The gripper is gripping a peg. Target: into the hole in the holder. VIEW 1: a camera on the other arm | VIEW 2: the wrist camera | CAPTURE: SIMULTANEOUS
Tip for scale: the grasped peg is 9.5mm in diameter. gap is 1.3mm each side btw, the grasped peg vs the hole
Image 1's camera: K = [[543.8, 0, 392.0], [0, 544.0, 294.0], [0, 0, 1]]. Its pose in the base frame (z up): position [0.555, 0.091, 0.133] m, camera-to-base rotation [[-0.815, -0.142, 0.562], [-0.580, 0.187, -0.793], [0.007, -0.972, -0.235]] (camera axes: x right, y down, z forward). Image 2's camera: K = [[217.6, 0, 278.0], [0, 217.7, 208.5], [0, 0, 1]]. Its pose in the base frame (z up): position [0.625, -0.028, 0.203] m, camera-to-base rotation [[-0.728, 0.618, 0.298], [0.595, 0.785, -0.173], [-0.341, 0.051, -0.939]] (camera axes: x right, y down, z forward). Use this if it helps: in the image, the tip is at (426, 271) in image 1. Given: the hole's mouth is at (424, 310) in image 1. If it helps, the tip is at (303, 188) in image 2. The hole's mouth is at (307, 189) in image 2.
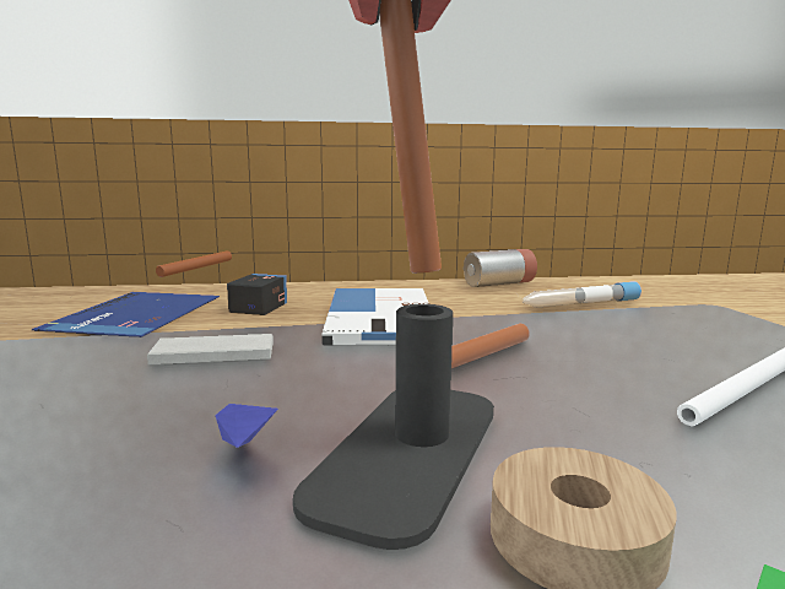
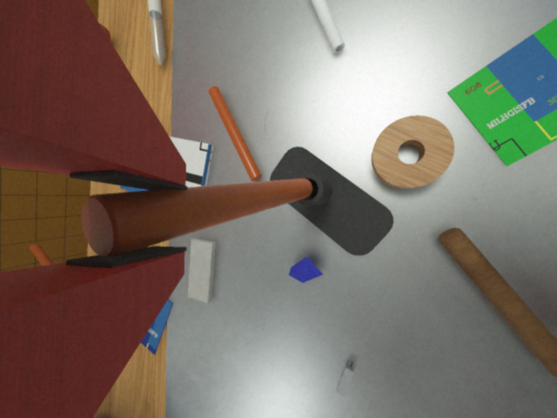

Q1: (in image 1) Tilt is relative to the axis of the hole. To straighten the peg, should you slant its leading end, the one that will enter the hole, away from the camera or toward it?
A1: away
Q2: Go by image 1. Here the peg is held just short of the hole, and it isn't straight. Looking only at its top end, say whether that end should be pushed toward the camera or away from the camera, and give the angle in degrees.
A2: Toward the camera, 5°
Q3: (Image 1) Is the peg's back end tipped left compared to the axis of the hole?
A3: yes
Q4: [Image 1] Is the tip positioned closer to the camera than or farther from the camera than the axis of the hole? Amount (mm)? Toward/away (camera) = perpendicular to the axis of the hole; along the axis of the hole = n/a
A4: 0.8 mm closer
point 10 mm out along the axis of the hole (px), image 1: (425, 279)
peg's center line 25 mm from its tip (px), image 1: (416, 188)
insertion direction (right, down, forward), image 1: [-0.01, 0.97, 0.23]
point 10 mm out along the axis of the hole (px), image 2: (302, 188)
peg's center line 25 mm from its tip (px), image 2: (279, 192)
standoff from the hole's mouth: 12.7 mm
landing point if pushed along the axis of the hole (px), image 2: (308, 189)
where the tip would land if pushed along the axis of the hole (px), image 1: (425, 311)
